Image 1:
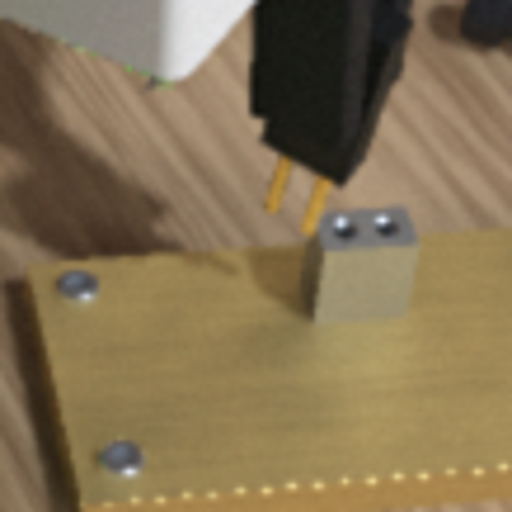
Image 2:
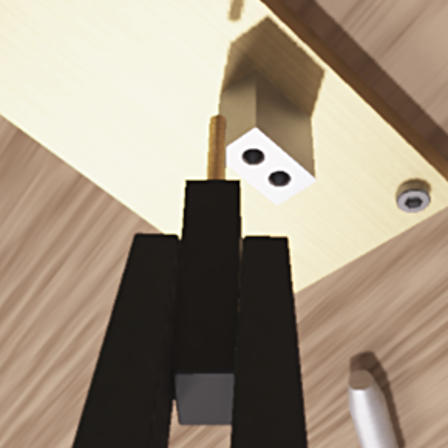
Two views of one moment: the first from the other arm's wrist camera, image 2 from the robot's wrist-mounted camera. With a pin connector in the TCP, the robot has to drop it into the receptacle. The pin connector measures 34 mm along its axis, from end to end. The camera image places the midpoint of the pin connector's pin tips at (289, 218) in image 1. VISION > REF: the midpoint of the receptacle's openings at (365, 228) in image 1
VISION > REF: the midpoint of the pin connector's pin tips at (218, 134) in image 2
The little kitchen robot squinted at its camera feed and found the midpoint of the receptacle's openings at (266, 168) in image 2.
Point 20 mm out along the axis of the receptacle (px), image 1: (388, 101)
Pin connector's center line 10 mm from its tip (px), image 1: (309, 160)
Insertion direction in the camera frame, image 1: [-0.04, 0.79, 0.61]
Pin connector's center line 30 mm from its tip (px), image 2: (208, 360)
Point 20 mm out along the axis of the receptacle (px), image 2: (268, 290)
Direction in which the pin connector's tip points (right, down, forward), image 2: [-0.01, -0.73, 0.69]
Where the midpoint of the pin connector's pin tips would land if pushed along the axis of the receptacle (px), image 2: (218, 123)
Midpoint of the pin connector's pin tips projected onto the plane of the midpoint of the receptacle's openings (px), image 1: (287, 231)

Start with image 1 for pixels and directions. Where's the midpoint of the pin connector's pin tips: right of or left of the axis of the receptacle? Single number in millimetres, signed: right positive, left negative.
-9.1

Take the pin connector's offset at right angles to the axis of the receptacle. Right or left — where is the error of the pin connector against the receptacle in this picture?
Left

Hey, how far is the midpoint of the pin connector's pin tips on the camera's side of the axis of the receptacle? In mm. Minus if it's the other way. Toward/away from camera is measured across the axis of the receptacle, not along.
2.9

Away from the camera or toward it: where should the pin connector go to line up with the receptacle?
Away from it

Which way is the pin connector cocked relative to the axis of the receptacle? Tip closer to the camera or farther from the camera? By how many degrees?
Farther, 3°

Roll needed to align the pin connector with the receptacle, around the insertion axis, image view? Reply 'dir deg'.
ccw 41

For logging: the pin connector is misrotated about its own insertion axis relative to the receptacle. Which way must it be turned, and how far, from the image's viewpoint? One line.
counterclockwise 41 degrees

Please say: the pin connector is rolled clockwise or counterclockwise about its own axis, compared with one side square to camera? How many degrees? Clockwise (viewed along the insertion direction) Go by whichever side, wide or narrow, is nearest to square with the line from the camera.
Can't tell exactly from this view: somewhere between 37° clockwise and 9° clockwise. I'd look again from closer, or from another side.

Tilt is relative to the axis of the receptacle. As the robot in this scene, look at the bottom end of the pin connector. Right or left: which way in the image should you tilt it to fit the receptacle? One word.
right

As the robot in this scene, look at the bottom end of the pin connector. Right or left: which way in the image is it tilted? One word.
left

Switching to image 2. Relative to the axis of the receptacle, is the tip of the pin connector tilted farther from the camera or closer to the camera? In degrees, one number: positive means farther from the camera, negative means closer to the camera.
-7

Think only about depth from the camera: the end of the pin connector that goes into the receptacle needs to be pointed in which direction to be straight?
Away from the camera

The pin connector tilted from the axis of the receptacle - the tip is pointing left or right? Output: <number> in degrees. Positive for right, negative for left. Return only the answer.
0
